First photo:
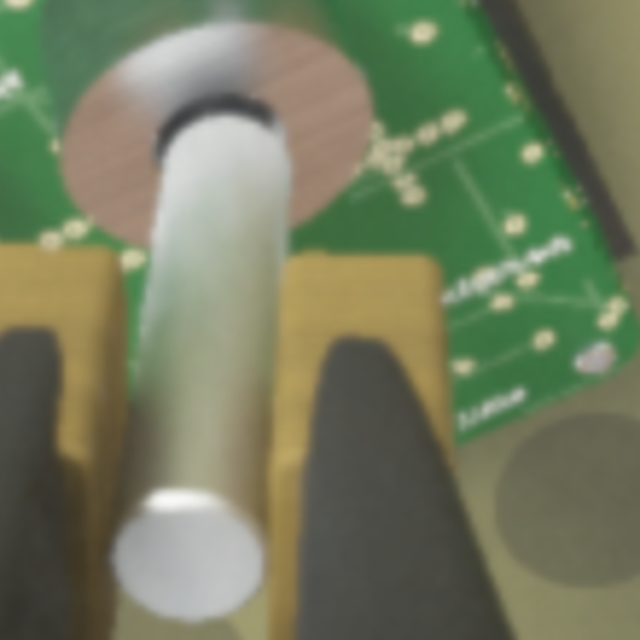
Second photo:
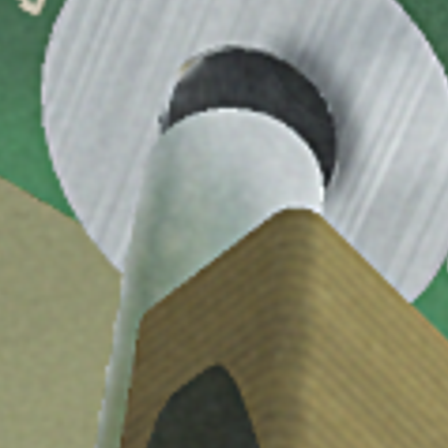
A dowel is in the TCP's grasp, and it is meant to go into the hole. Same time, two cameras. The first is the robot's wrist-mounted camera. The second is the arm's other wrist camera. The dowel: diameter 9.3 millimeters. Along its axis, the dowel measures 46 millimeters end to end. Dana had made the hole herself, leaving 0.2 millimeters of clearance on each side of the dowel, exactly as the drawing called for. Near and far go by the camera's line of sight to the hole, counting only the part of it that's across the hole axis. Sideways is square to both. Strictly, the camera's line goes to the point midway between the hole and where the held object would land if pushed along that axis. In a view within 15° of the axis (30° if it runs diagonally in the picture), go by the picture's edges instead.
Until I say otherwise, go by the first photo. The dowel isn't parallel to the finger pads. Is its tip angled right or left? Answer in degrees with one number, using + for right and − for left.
0

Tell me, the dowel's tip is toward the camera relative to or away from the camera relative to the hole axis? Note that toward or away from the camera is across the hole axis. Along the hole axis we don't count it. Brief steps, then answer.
The first photo: tip at (228, 169), hole at (218, 143)
The second photo: tip at (232, 185), hole at (248, 137)
Let g be the gap along the axis, d the offset away from the first photo's camera, and s the offset to the right in the first photo
s ≈ 0.2 mm
In the first photo it looks 2.0 mm out along the axis: 0.72 g + 0.7 d = 2.0
In the second photo it looks 1.2 mm across the axis (down is positive): -1.0 d + 0.09 s = 1.2
Solving: g = 3.9 mm, d = -1.2 mm
Final answer: toward

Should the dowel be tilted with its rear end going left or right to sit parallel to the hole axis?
right

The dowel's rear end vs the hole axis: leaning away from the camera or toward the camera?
toward

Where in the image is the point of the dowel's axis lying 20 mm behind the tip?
(213, 315)

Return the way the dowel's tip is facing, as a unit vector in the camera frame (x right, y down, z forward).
[0.03, -0.42, 0.91]

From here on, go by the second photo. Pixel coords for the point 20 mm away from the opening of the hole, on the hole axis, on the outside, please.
(75, 298)

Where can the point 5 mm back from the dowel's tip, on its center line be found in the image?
(226, 233)

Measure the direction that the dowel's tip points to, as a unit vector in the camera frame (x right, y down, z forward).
[0.03, -0.42, 0.91]

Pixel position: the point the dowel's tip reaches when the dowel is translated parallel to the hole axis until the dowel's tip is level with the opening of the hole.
(263, 155)

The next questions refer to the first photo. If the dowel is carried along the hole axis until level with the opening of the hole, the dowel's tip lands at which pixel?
(218, 132)
